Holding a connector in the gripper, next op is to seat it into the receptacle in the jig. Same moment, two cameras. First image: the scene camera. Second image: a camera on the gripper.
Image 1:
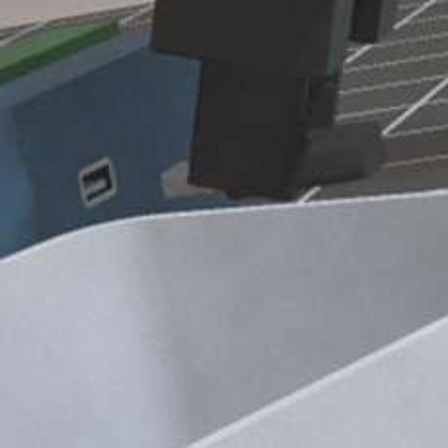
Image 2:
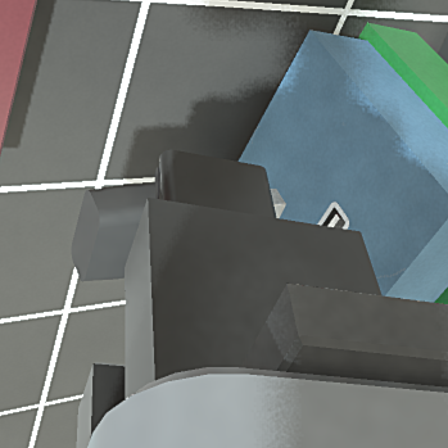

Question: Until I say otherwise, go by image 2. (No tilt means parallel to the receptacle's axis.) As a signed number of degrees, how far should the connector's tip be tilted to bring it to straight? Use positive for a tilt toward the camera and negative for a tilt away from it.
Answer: -4°
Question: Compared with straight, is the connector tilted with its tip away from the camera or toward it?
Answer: It's tilted with its tip toward the camera.
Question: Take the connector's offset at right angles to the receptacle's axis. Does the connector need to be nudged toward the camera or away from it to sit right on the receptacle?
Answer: Away from it
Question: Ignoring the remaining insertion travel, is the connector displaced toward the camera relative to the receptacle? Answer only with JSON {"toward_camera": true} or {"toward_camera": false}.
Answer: {"toward_camera": true}
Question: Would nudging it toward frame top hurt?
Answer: Yes
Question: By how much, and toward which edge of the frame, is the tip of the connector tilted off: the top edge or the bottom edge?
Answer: 5° toward the top edge
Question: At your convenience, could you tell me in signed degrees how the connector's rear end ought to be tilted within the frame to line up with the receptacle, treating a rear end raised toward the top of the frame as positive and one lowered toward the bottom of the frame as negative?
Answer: +5°
